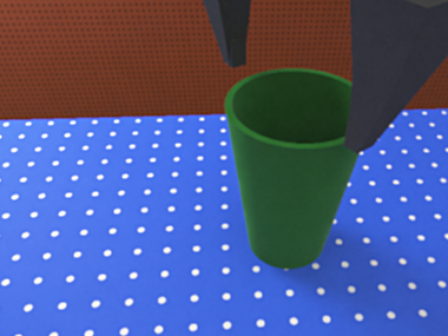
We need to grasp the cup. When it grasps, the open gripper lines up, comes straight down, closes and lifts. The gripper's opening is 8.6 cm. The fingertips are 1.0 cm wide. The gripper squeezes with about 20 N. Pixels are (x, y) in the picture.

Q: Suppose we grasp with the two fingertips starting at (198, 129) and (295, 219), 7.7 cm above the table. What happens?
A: It slips out as the fingers close.
